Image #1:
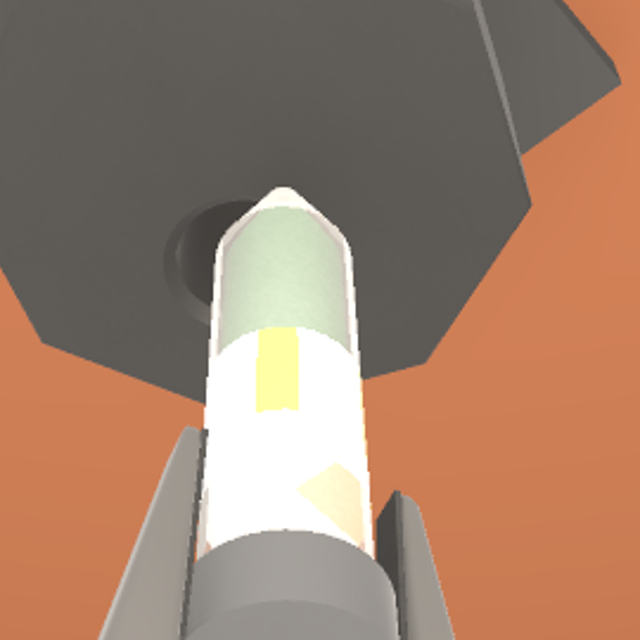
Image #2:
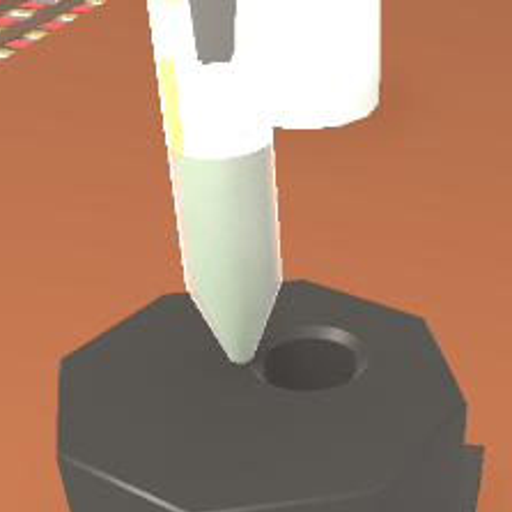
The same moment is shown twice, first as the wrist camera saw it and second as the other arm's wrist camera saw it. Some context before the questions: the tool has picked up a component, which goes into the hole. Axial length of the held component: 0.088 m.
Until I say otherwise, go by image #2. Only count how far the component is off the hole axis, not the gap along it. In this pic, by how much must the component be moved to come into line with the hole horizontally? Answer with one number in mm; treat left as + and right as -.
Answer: -13.7 mm
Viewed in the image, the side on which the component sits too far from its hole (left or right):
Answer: Left
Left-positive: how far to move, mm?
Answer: -13.7 mm
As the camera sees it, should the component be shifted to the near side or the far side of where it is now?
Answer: the far side
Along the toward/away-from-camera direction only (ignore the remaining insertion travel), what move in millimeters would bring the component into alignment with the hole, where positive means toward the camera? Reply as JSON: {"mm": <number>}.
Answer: {"mm": -1.8}
